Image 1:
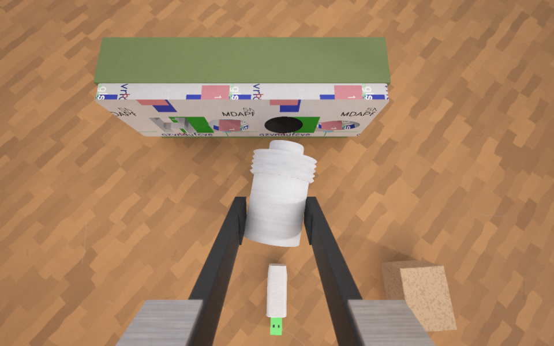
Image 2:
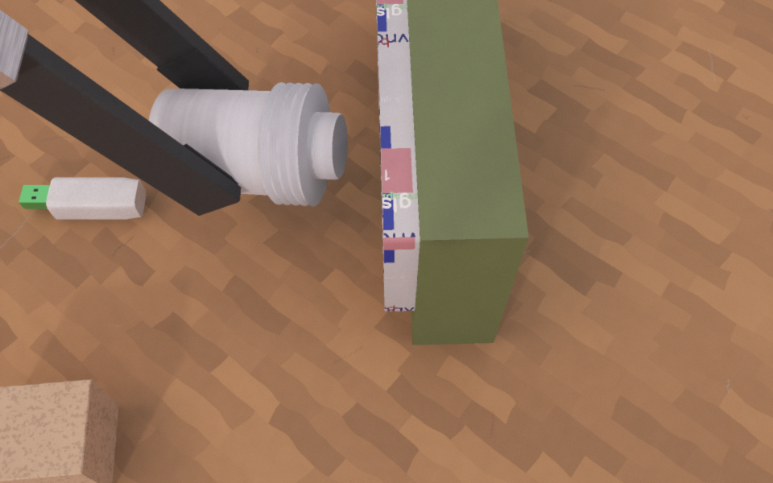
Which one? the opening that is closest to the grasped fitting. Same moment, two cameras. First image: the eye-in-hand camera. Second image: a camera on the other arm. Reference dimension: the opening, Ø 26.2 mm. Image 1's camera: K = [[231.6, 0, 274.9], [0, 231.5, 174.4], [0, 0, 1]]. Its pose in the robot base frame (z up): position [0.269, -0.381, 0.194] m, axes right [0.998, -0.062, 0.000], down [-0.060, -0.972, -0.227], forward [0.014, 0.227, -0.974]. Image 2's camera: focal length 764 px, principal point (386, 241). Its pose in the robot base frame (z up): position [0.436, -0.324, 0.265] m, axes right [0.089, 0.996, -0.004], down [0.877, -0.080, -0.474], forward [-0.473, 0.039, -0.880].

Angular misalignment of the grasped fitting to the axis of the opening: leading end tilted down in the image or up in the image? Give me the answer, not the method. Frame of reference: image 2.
Down
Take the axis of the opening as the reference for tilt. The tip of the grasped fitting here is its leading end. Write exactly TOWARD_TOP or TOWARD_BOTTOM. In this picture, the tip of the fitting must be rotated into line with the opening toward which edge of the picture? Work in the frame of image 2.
TOWARD_TOP
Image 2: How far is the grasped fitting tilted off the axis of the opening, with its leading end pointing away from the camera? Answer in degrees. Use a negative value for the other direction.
-12
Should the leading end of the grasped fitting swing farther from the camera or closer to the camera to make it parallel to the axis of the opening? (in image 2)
Farther
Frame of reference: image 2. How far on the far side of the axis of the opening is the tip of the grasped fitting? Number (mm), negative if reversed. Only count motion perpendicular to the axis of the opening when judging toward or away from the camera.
-1
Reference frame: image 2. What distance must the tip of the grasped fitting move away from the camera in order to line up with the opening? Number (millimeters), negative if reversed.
1
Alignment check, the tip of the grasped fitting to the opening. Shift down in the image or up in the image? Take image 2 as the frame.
Up
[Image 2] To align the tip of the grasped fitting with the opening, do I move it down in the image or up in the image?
Up
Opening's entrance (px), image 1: (283, 125)
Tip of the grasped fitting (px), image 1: (287, 144)
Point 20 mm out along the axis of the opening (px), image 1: (283, 153)
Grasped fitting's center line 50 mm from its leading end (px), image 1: (274, 219)
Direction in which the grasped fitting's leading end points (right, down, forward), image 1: [0.17, -0.98, 0.10]
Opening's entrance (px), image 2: (380, 139)
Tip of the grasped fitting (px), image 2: (340, 146)
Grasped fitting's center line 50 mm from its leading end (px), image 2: (205, 141)
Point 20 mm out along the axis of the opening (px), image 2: (322, 141)
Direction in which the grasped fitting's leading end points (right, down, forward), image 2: [0.98, 0.06, -0.18]
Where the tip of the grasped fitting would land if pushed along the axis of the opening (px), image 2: (380, 145)
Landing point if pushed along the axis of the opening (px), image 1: (286, 125)
